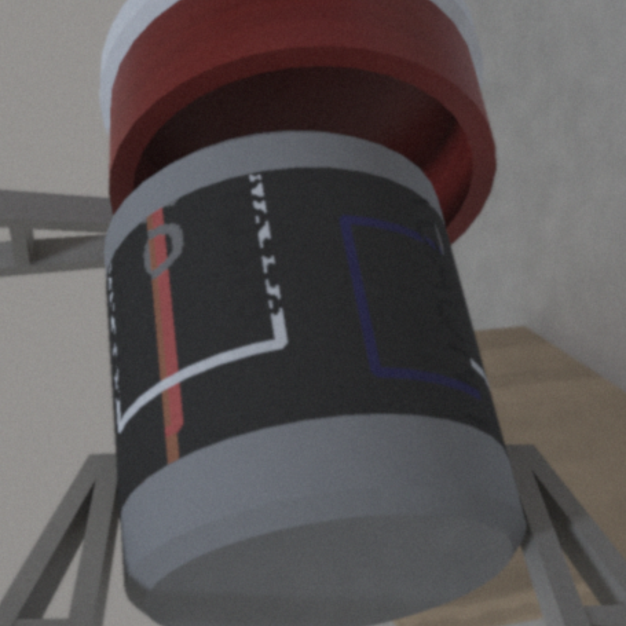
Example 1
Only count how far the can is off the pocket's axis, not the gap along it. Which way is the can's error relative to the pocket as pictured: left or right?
Left
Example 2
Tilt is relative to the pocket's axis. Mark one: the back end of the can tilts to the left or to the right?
right
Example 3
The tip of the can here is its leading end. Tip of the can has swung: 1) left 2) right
1
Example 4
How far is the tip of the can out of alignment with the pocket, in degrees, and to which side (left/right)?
3 degrees, left
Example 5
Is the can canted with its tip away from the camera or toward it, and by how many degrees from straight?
Tip toward the camera, 4°
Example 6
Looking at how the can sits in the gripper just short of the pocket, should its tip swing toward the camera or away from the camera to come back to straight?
Its tip should swing 4° away from the camera.
